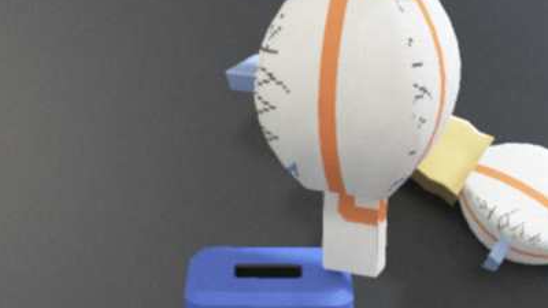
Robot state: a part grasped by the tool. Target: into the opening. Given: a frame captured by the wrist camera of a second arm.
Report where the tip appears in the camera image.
(353, 268)

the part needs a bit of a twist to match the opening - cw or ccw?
ccw

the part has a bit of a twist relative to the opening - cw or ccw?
cw

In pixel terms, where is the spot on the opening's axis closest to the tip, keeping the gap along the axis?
(268, 261)

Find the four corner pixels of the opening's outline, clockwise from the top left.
(237, 264), (299, 264), (300, 277), (236, 277)

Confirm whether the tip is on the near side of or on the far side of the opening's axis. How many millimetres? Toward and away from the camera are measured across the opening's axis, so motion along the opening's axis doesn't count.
Near side, 1.0 mm

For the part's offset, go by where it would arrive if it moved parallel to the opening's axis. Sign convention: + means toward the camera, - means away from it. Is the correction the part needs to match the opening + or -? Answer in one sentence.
The correction is -.

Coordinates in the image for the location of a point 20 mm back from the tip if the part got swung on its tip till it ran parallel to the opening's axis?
(359, 51)

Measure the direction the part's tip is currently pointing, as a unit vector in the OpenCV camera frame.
[-0.01, 0.95, 0.31]

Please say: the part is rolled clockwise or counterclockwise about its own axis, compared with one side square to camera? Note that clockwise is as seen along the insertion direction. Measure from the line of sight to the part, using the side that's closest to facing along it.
Clockwise

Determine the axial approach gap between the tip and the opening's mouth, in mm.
0.9 mm

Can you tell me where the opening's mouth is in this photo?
(268, 270)

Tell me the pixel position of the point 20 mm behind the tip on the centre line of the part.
(359, 51)

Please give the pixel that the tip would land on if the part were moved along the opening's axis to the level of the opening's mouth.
(353, 277)

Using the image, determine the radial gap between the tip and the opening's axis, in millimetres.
7.8 mm
